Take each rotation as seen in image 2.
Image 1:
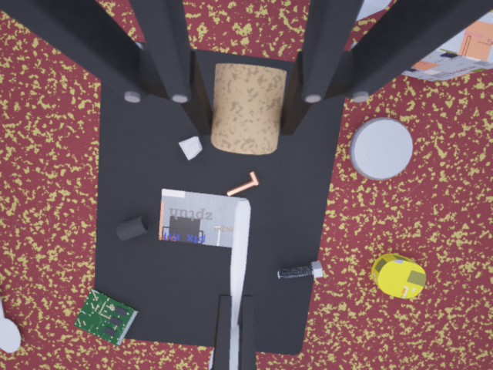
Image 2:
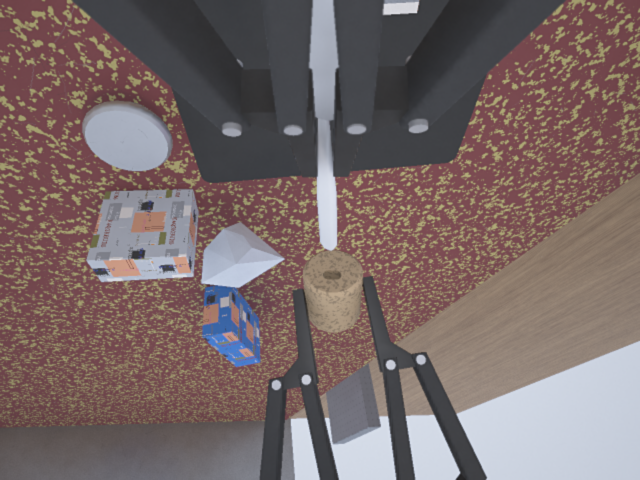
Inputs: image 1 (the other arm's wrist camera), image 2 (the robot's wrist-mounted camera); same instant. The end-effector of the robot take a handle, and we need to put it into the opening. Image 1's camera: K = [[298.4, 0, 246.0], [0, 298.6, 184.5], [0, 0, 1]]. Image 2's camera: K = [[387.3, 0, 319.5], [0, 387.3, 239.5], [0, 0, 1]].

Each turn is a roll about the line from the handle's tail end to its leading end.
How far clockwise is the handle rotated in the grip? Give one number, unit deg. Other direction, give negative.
27
